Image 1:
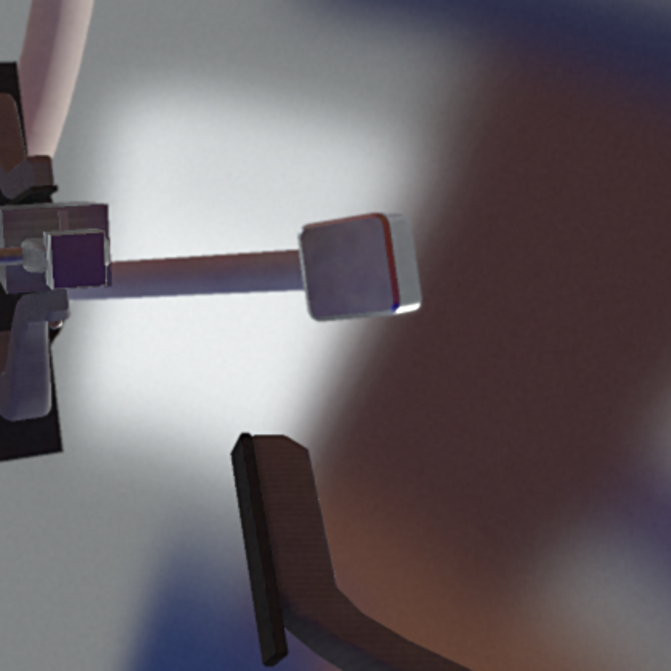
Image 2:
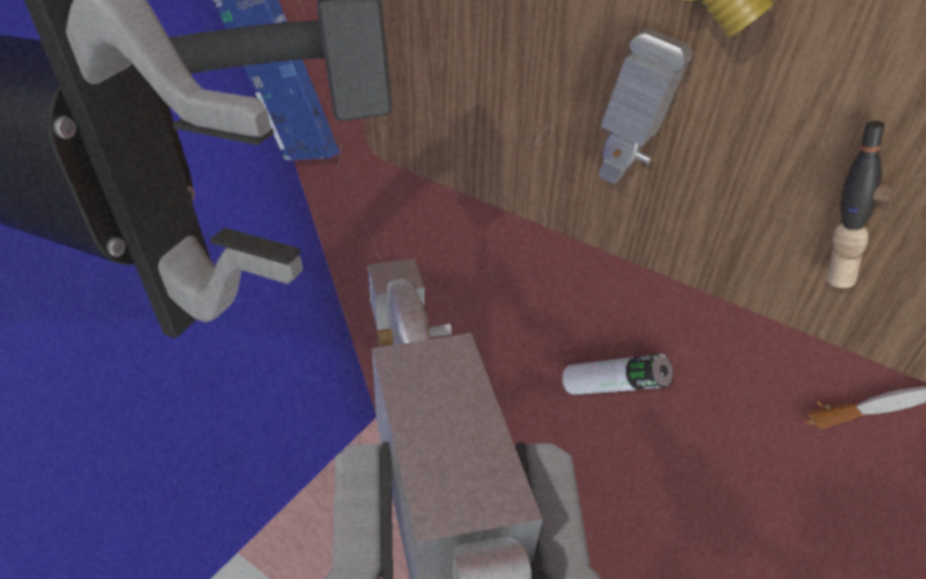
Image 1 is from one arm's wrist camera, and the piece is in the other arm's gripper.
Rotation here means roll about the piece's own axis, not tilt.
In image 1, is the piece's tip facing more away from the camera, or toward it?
Toward
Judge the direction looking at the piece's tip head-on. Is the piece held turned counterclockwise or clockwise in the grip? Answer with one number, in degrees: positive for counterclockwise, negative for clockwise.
-3
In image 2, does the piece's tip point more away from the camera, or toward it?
Away
